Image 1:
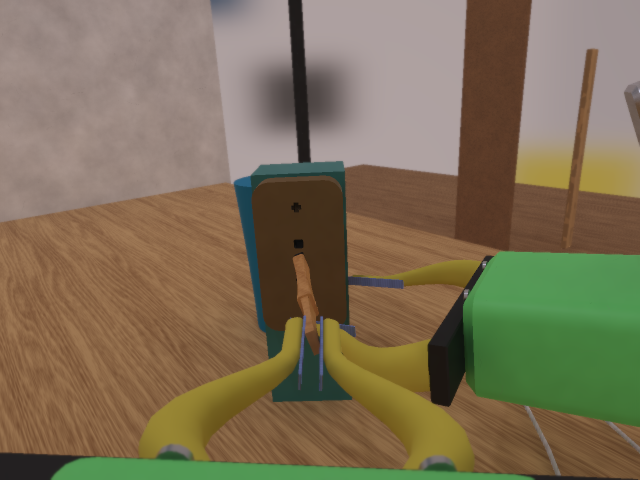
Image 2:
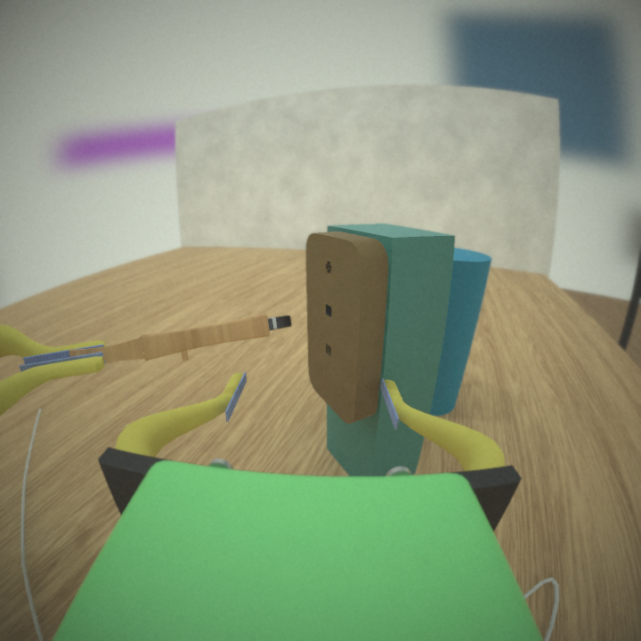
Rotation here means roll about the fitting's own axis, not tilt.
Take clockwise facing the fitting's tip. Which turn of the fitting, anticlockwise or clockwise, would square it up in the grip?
anticlockwise
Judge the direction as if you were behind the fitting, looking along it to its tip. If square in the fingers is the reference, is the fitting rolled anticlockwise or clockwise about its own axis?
anticlockwise
